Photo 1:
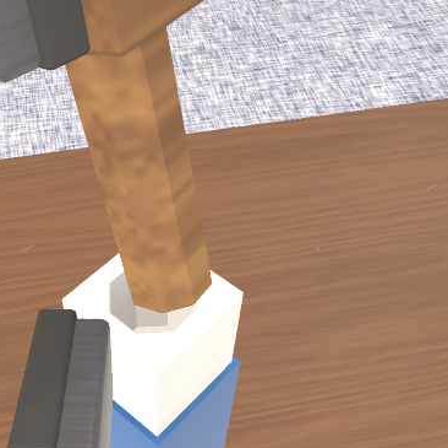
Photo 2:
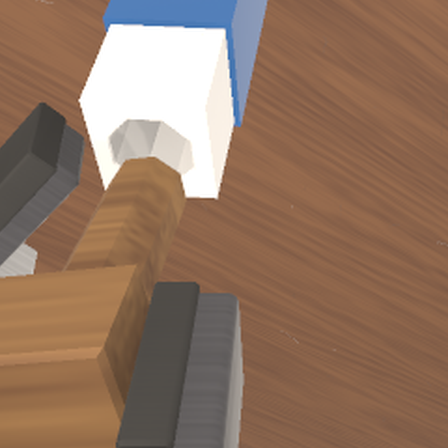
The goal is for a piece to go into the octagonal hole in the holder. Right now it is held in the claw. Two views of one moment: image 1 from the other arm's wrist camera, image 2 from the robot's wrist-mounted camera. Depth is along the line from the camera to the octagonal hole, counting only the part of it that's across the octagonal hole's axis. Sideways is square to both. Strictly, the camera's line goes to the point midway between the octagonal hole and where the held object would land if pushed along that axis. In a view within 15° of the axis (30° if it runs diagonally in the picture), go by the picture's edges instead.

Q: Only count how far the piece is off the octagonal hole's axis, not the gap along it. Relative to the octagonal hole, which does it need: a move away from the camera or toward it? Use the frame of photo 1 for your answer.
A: away
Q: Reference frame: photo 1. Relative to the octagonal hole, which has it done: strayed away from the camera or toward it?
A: toward
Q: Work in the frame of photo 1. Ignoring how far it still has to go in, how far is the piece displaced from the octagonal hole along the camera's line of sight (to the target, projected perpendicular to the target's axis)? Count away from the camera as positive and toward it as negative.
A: -3 mm
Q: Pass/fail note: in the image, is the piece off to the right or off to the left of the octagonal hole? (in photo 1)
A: Off to the right
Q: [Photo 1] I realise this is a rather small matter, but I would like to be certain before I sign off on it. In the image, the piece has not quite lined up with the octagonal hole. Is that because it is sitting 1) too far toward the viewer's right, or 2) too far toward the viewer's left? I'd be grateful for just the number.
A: 1
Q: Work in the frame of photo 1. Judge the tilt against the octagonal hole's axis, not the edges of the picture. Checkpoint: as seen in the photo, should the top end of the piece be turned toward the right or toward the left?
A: right
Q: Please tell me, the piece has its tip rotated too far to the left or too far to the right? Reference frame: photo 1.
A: Too far to the right.
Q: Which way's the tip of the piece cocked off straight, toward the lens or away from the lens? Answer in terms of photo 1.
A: Toward
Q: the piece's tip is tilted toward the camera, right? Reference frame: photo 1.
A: yes
